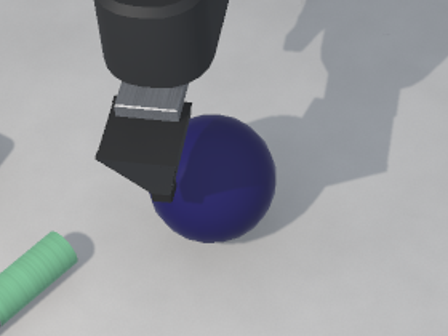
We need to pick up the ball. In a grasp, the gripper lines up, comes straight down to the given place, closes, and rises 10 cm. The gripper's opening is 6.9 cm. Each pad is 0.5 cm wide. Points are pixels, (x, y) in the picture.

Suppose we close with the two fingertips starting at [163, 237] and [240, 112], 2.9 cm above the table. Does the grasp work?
Yes
